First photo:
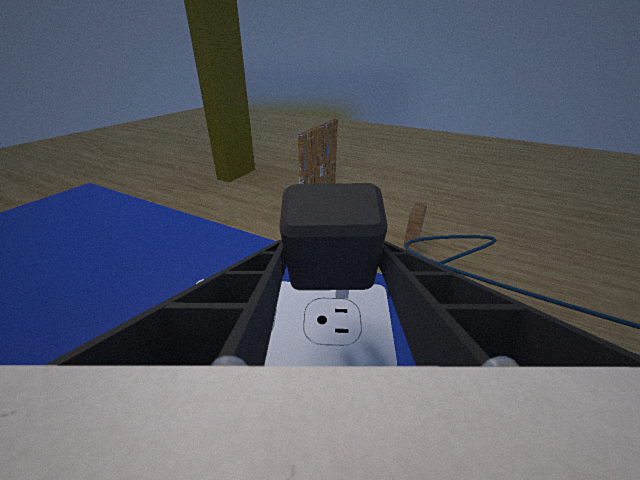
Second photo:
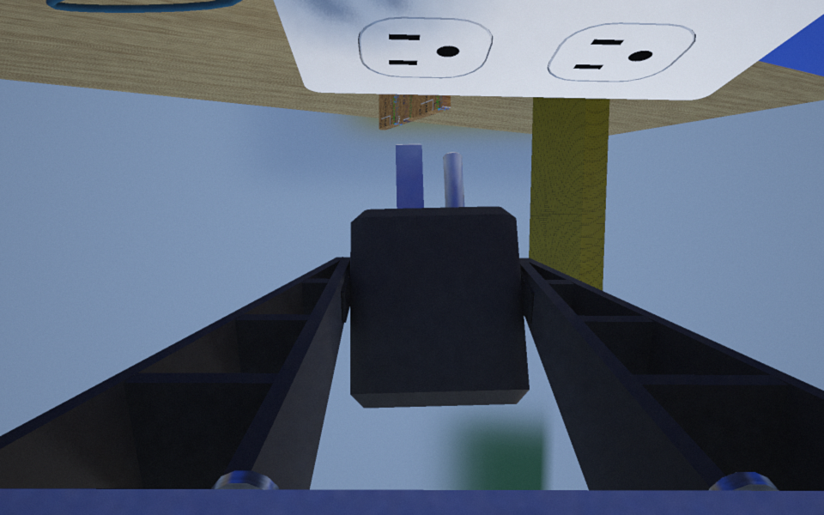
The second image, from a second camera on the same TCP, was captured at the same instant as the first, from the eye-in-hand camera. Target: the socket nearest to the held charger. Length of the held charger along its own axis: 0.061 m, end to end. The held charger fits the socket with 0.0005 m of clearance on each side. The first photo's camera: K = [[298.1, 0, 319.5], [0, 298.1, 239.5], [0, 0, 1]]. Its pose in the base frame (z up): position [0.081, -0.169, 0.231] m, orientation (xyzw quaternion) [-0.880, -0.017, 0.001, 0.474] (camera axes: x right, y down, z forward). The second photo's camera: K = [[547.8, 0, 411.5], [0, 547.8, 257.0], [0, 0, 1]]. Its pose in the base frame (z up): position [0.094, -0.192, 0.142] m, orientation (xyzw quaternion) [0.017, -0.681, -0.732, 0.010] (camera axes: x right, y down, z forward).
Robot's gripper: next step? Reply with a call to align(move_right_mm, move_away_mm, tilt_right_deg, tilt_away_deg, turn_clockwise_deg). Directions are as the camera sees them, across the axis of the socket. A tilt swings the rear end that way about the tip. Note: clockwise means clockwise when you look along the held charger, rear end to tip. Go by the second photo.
align(-1.2, -4.6, -2, 8, 2)
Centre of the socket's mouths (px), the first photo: (332, 320)
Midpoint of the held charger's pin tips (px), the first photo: (331, 286)
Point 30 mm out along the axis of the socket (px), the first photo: (334, 288)
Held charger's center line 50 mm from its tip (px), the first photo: (332, 222)
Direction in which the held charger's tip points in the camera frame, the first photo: [0.02, 0.61, 0.79]
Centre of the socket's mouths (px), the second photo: (424, 51)
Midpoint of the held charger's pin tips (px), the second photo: (429, 155)
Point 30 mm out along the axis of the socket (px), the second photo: (424, 168)
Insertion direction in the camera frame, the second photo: [0.00, -0.99, 0.12]
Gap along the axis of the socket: 25 mm
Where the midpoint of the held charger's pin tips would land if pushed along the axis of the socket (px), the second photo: (429, 59)
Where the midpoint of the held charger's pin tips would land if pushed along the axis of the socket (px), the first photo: (329, 313)
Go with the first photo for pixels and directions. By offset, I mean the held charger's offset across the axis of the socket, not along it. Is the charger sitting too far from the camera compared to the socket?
Yes
